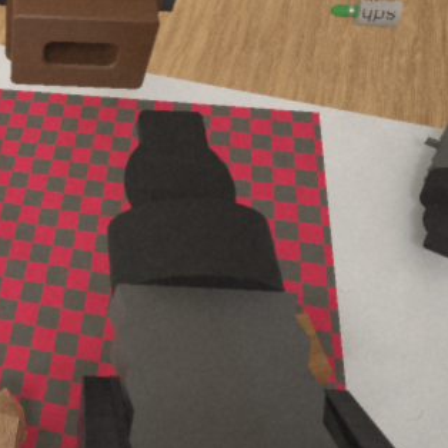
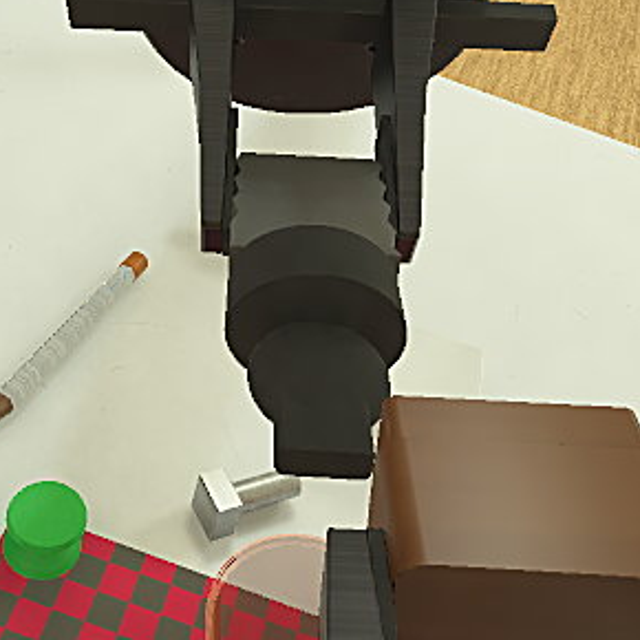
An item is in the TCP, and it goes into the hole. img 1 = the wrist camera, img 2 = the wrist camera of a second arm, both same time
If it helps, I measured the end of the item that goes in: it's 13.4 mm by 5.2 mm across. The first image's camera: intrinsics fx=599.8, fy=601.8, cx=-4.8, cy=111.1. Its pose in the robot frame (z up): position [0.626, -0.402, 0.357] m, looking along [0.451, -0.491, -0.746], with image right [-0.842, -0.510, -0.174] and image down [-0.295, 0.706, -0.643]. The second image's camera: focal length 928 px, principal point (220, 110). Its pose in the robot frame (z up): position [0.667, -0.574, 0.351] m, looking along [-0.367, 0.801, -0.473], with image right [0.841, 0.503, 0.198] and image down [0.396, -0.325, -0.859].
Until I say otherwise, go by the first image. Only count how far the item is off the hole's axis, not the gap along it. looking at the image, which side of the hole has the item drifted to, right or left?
right
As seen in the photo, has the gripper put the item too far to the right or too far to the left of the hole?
It has put it too far to the right.
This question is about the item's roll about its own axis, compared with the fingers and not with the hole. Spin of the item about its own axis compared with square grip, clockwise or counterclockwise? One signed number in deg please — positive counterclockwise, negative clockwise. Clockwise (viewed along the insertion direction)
0
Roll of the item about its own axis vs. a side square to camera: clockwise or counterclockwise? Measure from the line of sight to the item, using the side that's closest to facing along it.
Clockwise
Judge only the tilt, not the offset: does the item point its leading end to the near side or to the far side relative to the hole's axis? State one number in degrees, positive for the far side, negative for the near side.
0
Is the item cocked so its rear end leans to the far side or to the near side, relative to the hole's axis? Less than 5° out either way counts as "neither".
neither
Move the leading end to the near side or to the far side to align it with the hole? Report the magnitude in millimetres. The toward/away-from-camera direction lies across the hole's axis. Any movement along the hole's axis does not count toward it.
14 mm to the near side
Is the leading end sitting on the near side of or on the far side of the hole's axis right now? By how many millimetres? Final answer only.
14 mm to the far side
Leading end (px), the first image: (168, 117)
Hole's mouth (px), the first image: (80, 55)
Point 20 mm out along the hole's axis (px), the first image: (84, 132)
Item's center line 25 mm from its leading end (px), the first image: (185, 223)
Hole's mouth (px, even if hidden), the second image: (495, 464)
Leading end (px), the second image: (324, 464)
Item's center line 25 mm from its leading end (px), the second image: (316, 340)
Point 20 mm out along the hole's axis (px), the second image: (464, 352)
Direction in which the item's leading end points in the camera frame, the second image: [-0.05, 0.44, -0.90]
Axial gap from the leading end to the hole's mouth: 8 mm
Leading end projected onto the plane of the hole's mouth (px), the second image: (327, 512)
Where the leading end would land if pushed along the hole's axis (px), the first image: (164, 90)
